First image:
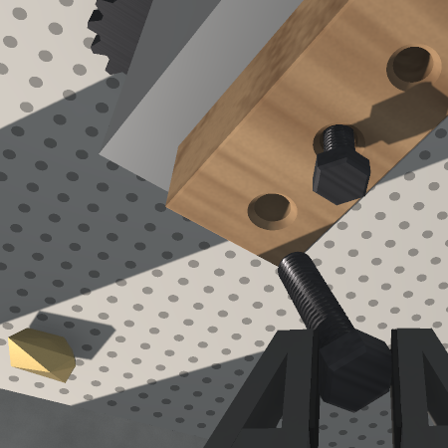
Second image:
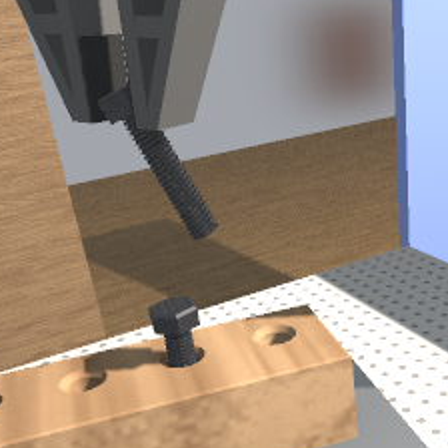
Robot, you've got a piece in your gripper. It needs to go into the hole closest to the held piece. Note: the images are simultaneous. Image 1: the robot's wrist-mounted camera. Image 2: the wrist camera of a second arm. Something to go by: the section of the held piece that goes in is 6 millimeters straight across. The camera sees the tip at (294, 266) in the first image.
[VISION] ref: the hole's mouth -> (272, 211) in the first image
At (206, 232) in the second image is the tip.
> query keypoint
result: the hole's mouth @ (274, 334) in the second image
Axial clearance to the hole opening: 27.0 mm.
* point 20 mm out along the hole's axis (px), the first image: (269, 285)
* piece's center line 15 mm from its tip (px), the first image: (324, 318)
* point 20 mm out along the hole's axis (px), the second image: (263, 249)
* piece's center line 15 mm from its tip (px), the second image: (164, 163)
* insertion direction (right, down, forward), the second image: [0.08, 0.88, 0.48]
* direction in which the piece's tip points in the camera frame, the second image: [0.43, 0.78, 0.45]
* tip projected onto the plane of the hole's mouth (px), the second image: (226, 353)
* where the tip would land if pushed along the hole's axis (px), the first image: (295, 166)
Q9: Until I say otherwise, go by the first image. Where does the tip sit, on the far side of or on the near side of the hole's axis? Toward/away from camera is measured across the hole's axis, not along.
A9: near side
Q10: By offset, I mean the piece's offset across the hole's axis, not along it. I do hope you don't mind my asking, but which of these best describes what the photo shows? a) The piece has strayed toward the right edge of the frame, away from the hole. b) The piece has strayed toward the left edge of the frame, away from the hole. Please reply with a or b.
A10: a
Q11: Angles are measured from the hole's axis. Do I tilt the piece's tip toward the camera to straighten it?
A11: Yes.
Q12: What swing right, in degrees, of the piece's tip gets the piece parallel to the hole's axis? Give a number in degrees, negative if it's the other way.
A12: 17
